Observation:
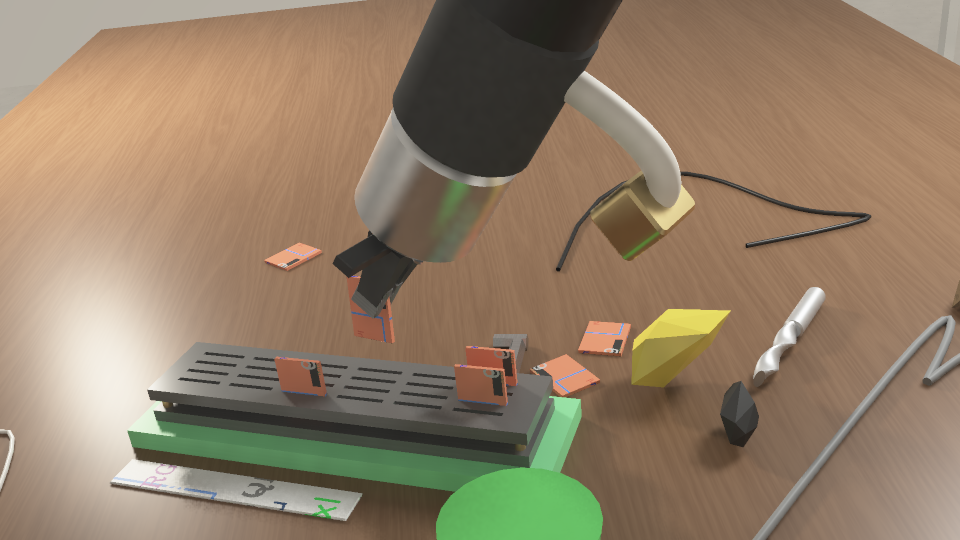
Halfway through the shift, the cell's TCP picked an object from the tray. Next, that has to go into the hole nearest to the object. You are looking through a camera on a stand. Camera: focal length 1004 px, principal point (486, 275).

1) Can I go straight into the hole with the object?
No. Tilt the object's top 2° left and 7° to the near side, pivoting on its bottom. Turn it 14° counterclockwise, as seen from its top. Then guide it straight in.
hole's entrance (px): (379, 370)
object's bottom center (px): (374, 339)
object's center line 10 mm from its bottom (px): (372, 320)
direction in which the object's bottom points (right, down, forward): [0.08, 0.94, 0.34]
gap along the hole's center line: 1.88 cm
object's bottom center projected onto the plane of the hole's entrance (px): (379, 370)
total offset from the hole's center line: 0.01 cm
